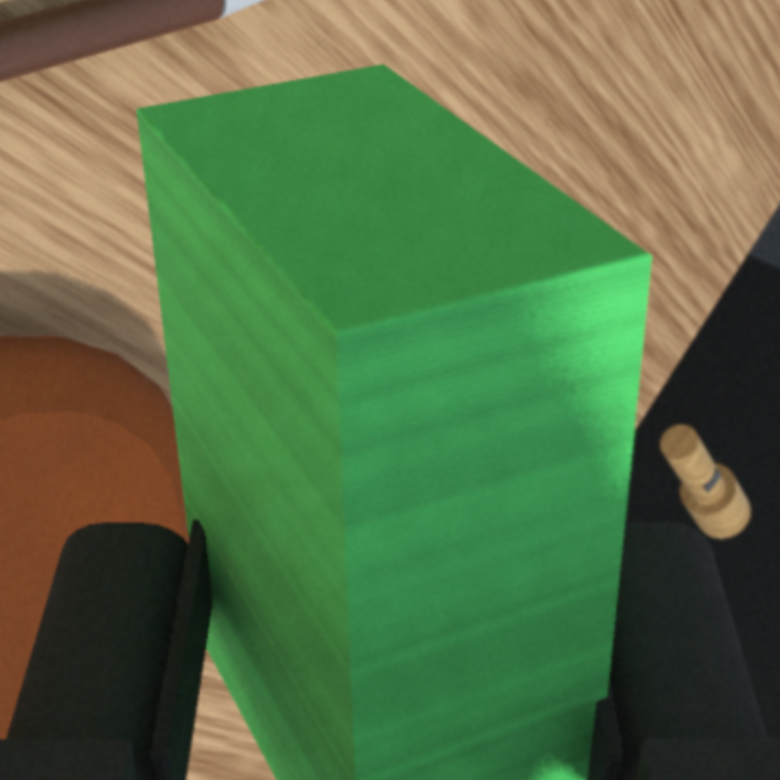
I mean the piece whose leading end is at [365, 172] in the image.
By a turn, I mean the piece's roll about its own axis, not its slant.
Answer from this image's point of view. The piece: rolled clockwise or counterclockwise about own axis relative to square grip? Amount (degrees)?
25° counterclockwise
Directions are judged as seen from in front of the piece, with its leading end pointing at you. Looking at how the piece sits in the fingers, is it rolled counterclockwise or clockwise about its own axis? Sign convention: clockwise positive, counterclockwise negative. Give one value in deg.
-25
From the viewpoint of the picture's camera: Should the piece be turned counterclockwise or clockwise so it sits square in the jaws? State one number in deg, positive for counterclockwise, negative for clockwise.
-25
